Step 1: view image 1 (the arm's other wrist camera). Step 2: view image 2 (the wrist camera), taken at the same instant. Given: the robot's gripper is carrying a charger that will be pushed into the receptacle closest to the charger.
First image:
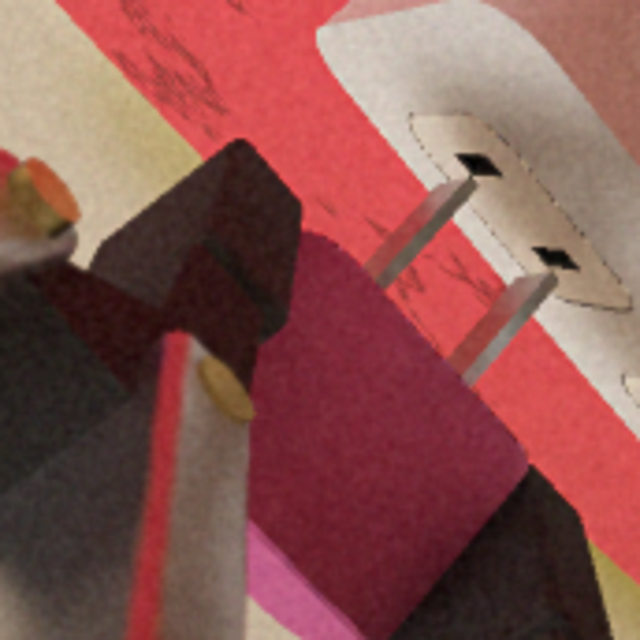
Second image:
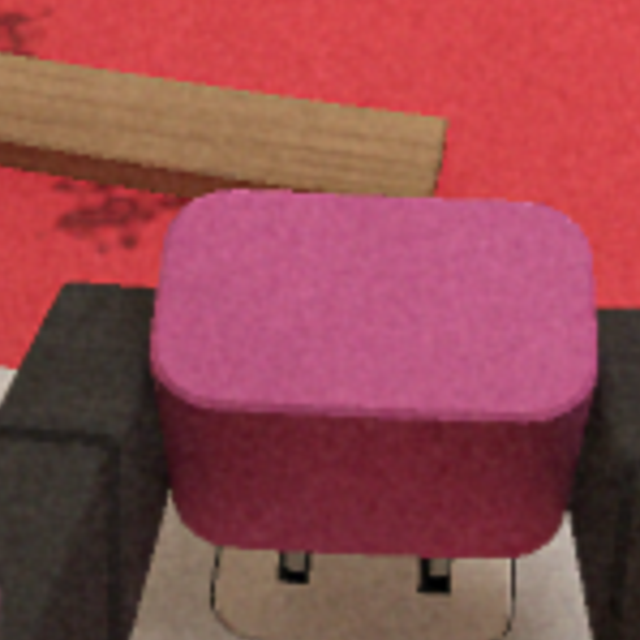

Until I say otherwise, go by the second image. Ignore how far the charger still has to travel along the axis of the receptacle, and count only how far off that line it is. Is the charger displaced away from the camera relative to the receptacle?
No
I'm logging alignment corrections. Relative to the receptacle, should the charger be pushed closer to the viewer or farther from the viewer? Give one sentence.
It should be pushed farther from the viewer.
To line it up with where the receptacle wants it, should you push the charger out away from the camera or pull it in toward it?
Push out
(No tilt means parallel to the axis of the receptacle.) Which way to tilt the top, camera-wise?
Away from the camera.
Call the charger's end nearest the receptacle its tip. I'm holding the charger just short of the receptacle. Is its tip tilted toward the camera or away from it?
Away from the camera.
